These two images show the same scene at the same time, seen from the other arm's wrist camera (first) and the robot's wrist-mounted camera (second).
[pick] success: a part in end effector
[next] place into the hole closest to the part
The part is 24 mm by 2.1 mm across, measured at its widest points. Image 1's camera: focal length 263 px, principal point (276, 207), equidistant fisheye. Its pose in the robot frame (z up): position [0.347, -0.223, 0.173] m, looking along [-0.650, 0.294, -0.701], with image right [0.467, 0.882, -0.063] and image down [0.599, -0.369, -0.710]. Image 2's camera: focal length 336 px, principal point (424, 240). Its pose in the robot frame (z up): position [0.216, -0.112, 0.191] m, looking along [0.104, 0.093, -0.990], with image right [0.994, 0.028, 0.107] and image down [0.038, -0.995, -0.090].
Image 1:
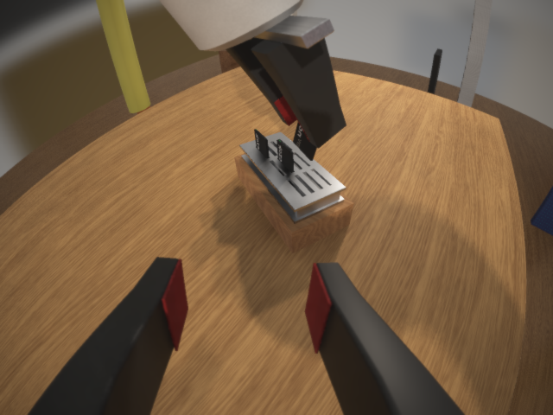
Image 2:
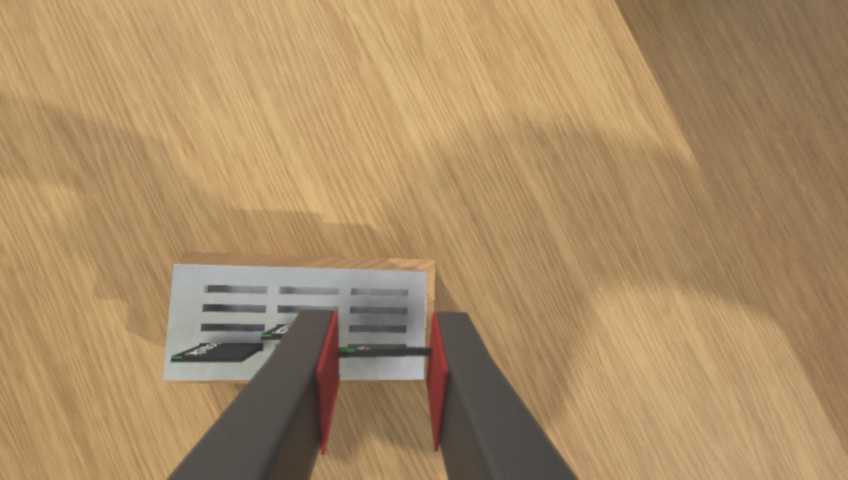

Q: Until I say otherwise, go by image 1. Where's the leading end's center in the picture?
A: (302, 151)

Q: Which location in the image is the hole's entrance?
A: (304, 183)

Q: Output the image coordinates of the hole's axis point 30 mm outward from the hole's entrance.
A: (304, 151)

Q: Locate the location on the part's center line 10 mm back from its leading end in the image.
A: (305, 139)

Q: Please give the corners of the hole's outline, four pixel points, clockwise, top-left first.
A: (294, 175), (297, 174), (315, 191), (311, 193)

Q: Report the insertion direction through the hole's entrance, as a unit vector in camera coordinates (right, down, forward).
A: [0.06, 0.71, 0.70]

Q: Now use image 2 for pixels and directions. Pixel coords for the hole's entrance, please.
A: (377, 329)

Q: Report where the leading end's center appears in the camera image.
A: (375, 349)

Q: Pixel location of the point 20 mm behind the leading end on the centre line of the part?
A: (381, 351)

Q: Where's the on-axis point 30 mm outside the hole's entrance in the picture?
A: (375, 344)

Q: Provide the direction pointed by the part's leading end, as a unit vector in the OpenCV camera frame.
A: [-0.24, 0.28, 0.93]

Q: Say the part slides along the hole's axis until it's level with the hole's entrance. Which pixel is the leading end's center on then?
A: (377, 333)

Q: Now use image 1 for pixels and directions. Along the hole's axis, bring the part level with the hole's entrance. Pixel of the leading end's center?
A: (302, 184)

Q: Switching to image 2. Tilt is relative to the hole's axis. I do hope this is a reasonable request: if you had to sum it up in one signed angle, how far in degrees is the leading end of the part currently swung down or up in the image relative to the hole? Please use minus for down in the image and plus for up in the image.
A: -11°

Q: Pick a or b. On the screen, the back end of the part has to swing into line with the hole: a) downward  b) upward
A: a

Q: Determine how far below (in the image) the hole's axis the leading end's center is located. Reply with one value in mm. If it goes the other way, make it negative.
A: 2

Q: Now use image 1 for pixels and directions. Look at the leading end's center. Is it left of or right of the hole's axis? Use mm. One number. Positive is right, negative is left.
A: -2

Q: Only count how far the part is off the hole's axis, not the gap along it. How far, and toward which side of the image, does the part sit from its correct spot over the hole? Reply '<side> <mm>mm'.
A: left 2mm

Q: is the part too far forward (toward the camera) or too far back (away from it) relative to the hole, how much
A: too far forward, 1 mm

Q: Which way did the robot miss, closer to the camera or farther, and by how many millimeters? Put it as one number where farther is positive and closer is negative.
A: -1 mm
